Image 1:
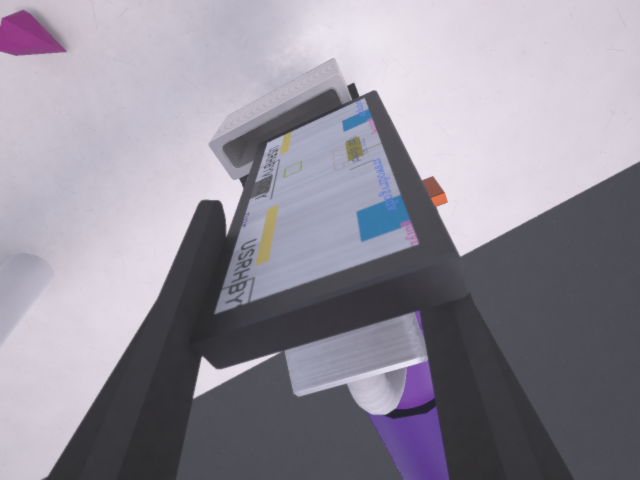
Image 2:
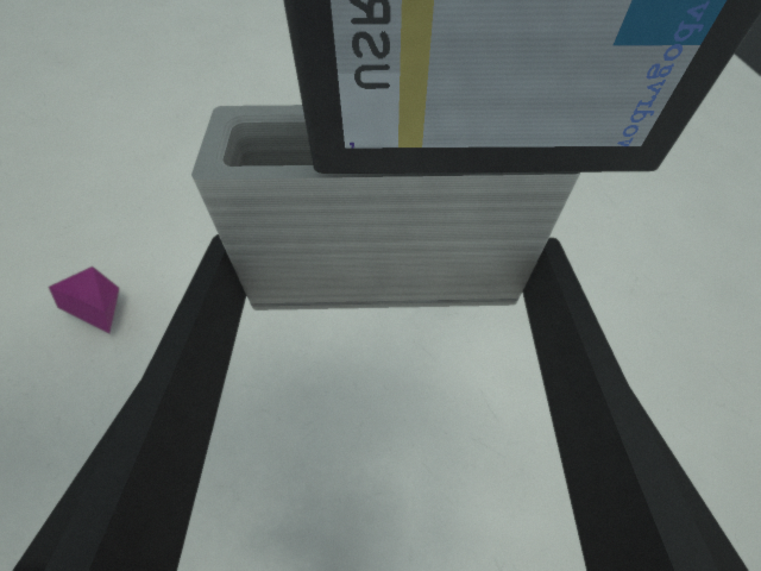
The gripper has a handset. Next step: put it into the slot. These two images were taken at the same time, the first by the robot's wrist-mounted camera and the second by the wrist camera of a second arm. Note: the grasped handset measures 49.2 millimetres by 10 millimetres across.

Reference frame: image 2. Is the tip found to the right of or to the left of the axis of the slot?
Right
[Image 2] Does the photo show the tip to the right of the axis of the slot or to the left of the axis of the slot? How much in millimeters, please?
14.6 mm right
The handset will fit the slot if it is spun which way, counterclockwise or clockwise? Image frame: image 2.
counterclockwise
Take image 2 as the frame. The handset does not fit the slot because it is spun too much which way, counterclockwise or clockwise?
clockwise
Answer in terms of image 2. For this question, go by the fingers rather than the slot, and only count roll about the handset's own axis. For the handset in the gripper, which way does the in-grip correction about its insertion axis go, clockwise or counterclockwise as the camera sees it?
clockwise
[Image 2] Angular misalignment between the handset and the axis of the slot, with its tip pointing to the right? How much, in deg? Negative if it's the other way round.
1
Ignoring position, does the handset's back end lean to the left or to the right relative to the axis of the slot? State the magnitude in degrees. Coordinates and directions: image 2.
1 deg left
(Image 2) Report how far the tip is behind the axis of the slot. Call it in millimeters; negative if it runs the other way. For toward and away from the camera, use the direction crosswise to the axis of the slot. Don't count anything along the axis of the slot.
-3.0
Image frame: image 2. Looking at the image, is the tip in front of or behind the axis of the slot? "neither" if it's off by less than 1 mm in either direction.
In front
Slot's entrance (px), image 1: (281, 131)
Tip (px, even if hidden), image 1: (319, 128)
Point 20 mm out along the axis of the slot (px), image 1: (277, 150)
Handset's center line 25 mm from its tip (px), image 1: (320, 154)
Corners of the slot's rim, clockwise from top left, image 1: (219, 147), (334, 87), (346, 115), (235, 170)
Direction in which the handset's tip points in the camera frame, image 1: [0.00, -0.59, 0.81]
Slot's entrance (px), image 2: (386, 137)
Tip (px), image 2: (480, 152)
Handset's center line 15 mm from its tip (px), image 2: (503, 51)
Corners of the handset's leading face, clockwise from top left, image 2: (322, 135), (633, 133), (653, 171), (317, 173)
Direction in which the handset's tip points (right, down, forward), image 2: [0.01, 0.56, 0.83]
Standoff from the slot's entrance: 1.0 mm
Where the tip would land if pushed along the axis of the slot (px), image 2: (479, 158)
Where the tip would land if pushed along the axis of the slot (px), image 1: (319, 128)
